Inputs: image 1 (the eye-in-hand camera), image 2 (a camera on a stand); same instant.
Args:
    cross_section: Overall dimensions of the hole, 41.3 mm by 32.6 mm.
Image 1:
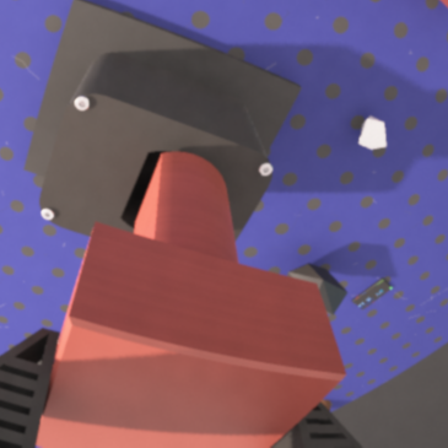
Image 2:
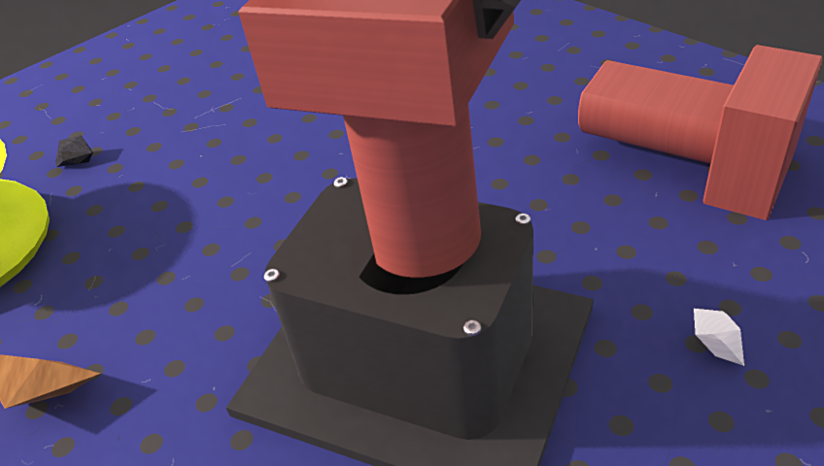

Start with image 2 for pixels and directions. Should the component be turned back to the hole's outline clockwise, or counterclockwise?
clockwise
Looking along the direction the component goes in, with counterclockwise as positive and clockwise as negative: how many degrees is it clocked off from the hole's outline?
2°
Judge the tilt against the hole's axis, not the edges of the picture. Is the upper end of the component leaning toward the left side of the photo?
Yes
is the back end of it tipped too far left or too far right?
left
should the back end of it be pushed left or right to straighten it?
right
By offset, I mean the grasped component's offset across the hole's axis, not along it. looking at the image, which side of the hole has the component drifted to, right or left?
right
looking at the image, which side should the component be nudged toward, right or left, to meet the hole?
left
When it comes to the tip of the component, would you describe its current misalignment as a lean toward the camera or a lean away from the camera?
Toward
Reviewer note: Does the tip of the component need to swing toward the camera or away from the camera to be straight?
The tip needs to swing 2° away from the camera.
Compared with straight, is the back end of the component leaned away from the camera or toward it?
Away from the camera
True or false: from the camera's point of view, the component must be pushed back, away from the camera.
False
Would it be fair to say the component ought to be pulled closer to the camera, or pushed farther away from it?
pulled
